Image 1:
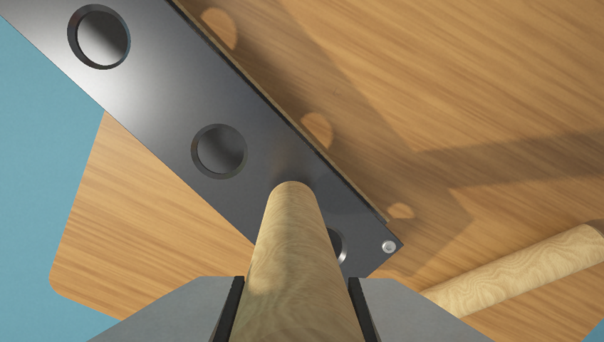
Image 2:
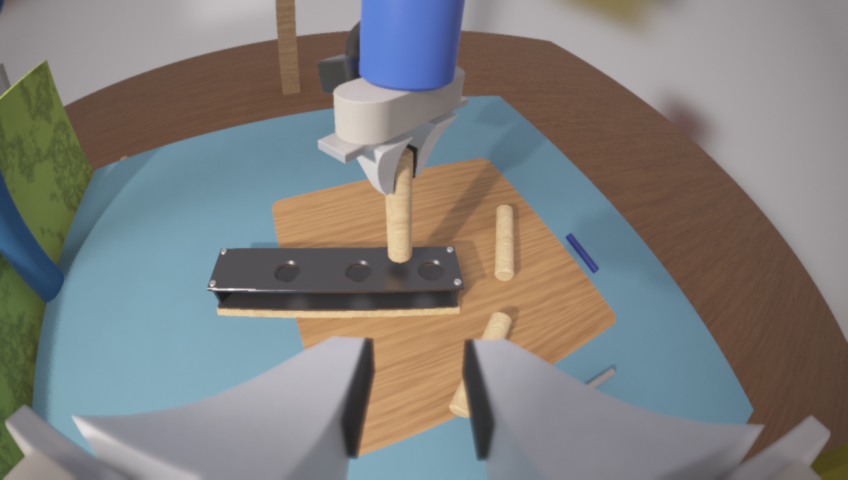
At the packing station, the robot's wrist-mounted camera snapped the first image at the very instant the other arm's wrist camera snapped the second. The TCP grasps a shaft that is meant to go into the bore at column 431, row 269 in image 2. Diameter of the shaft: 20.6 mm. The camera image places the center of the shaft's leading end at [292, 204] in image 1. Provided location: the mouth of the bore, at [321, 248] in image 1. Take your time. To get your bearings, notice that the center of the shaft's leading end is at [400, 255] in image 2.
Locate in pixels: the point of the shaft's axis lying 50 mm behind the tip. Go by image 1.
[293, 246]

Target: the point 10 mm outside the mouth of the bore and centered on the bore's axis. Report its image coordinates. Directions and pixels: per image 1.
[323, 259]

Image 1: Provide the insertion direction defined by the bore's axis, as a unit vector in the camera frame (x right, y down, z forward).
[-0.04, -0.23, 0.97]

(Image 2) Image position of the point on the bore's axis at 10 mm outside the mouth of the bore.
[432, 262]

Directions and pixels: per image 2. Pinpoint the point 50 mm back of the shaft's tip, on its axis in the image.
[399, 209]

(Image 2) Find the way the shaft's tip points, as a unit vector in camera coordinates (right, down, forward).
[-0.03, 0.75, 0.66]

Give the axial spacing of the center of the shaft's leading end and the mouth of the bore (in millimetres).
10.6 mm

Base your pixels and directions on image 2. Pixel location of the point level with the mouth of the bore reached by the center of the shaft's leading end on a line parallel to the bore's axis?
[399, 263]

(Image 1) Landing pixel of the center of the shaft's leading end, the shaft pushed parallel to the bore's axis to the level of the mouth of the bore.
[291, 196]

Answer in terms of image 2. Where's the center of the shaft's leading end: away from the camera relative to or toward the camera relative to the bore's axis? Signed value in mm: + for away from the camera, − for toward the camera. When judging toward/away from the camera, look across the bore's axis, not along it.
2.4

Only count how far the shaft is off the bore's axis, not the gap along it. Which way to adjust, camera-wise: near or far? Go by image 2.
Near.

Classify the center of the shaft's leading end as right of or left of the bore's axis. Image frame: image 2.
left

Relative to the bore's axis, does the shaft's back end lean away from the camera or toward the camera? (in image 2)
away

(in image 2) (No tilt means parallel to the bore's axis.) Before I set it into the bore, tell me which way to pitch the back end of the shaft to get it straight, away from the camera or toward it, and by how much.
Toward the camera by 3°

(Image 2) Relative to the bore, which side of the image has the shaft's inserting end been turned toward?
Right

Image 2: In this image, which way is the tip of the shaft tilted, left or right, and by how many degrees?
Right, 5 degrees
